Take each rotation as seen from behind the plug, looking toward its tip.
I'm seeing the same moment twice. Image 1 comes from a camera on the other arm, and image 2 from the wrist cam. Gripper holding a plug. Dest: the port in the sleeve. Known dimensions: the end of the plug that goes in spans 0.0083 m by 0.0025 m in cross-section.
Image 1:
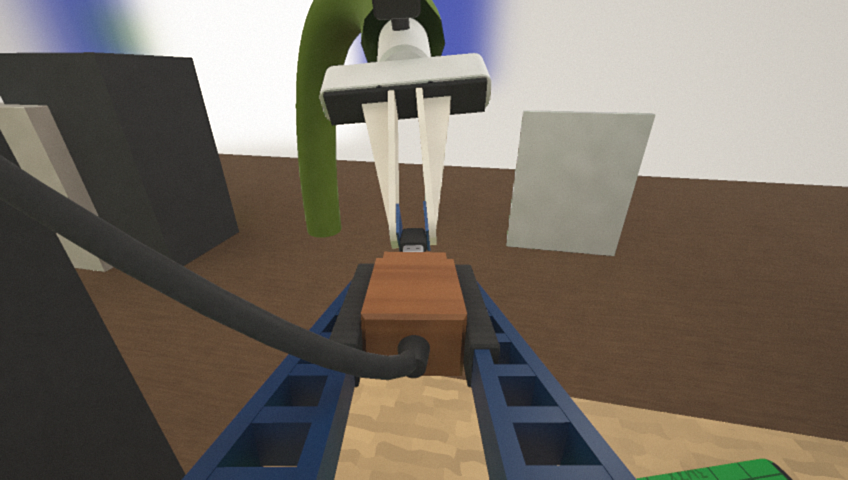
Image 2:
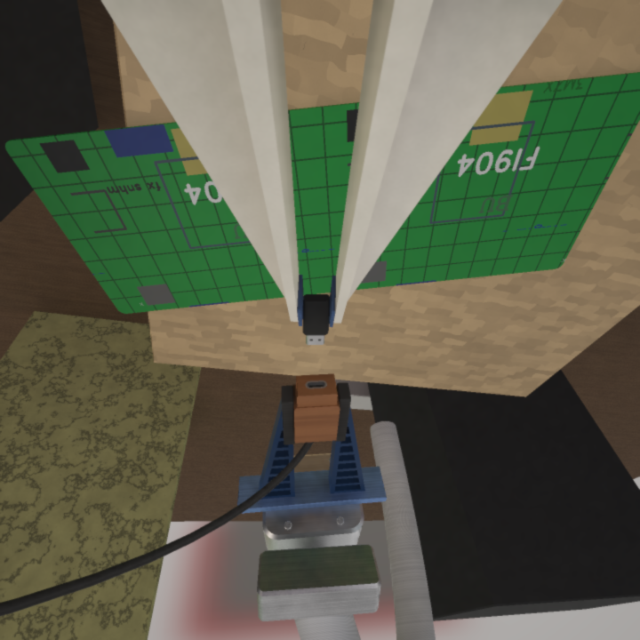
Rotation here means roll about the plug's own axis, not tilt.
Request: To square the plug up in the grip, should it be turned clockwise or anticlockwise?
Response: clockwise
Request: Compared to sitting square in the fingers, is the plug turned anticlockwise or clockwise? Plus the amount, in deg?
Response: 3.9° anticlockwise
